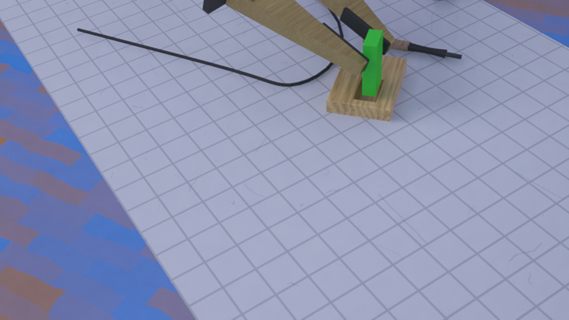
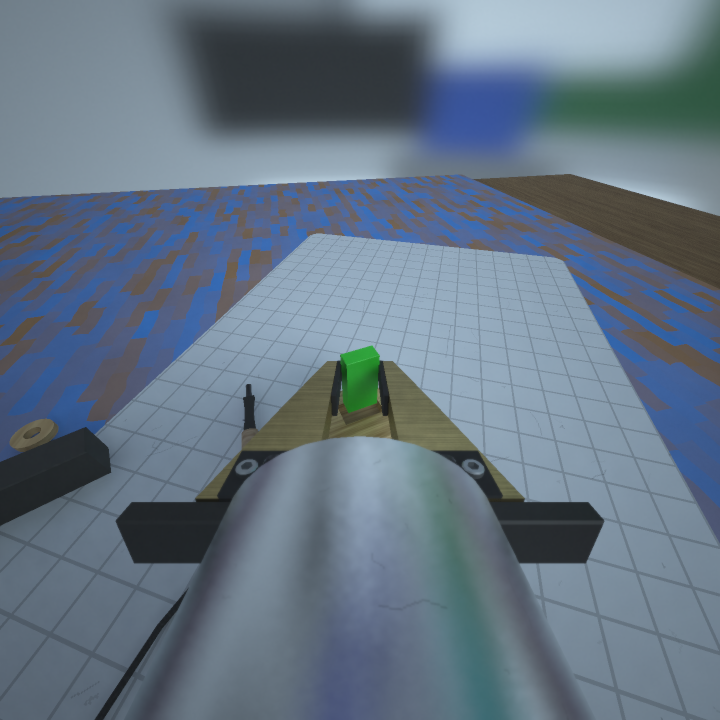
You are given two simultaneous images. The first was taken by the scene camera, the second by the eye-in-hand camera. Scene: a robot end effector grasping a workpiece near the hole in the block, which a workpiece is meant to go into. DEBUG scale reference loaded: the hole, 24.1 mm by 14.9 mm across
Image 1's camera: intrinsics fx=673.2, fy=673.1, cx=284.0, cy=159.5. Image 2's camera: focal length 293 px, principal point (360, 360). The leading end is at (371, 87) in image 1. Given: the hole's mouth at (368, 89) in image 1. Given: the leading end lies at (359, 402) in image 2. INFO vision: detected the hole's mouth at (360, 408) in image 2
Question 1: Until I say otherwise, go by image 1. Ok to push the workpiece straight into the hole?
Yes. It's lined up and straight, so push it straight in.

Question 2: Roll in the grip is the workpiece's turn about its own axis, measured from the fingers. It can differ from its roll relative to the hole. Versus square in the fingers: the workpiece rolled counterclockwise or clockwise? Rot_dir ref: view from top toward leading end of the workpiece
counterclockwise
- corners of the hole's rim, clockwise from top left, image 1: (361, 76), (384, 79), (376, 102), (353, 99)
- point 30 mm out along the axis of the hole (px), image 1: (369, 50)
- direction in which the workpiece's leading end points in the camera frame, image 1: [0.07, 0.72, 0.69]
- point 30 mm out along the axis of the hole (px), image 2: (360, 372)
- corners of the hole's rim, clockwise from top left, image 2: (336, 405), (373, 393), (384, 410), (346, 425)
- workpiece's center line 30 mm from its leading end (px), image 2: (359, 366)
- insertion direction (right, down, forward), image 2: [0.00, 0.73, 0.68]
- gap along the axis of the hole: 2.2 mm
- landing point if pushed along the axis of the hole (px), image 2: (359, 405)
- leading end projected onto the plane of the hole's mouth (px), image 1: (371, 90)
